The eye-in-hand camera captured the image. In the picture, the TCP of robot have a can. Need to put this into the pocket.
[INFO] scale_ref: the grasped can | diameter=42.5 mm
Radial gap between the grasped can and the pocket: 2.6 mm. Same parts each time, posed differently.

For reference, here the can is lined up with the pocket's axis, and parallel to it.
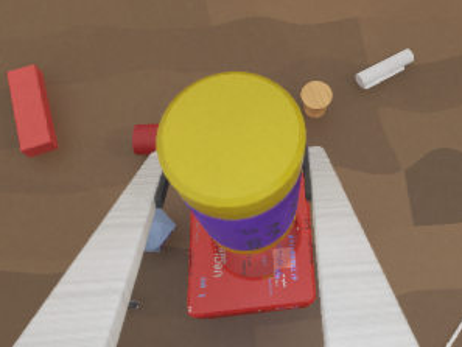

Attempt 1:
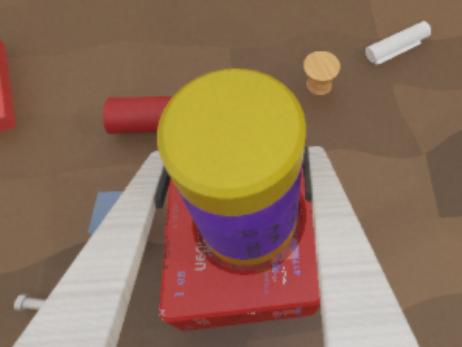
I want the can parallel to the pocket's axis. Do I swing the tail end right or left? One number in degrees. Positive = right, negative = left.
-0.1
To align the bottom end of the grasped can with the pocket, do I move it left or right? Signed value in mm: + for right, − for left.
0.3
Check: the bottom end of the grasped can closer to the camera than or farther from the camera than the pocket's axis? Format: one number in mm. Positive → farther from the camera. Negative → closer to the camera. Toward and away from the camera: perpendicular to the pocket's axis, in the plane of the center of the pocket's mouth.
-1.6

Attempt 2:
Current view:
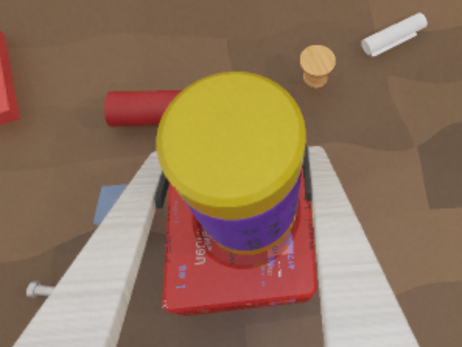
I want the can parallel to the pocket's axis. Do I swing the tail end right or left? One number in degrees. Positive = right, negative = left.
0.1
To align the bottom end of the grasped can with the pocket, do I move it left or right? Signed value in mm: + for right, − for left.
-2.4
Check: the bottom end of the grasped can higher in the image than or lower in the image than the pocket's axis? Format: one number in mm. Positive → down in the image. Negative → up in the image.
0.4

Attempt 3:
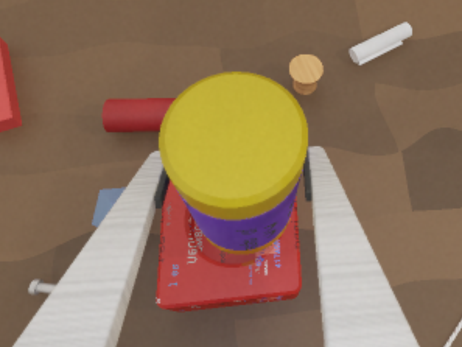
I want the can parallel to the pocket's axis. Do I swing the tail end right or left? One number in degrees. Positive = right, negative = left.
-2.1
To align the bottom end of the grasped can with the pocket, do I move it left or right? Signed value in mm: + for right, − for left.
-6.6
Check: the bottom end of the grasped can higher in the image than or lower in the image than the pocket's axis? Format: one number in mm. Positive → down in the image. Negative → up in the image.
2.7

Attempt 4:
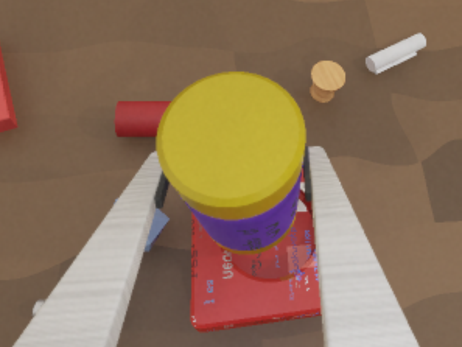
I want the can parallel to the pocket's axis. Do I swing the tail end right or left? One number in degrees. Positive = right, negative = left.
6.5
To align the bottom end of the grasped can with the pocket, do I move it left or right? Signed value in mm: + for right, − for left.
11.7
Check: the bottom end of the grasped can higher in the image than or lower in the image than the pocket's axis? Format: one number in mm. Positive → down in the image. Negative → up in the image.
-4.5

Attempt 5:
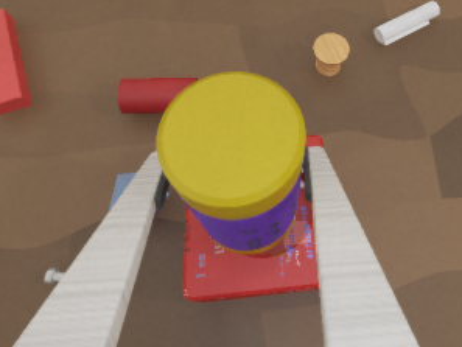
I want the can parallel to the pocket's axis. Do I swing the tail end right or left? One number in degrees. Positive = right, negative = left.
0.8
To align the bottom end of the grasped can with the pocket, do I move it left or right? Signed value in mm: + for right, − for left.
6.0
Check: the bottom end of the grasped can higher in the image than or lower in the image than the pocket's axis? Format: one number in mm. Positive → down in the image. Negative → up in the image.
4.7

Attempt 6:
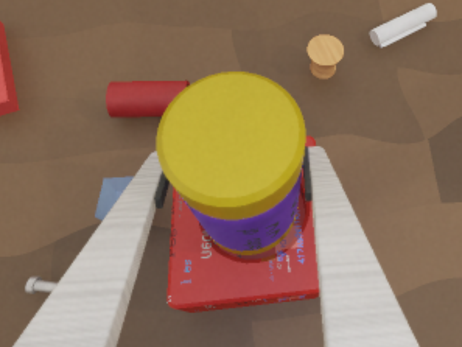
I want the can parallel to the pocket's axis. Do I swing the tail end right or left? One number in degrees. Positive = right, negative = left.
0.0
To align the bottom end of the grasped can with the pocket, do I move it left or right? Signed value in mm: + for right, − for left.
1.6
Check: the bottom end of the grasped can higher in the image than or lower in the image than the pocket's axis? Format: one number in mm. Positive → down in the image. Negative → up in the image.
1.8

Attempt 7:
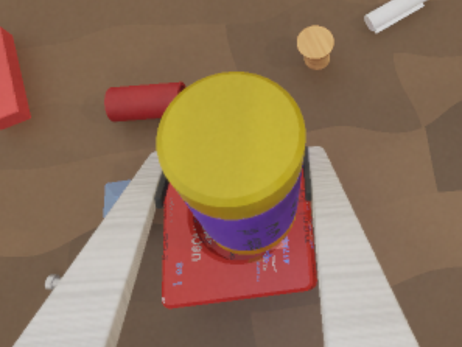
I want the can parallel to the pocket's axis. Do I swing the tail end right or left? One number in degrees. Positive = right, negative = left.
-6.5
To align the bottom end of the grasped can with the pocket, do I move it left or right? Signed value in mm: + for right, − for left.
-6.3
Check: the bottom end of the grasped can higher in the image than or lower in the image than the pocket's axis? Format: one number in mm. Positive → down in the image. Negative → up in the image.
1.3
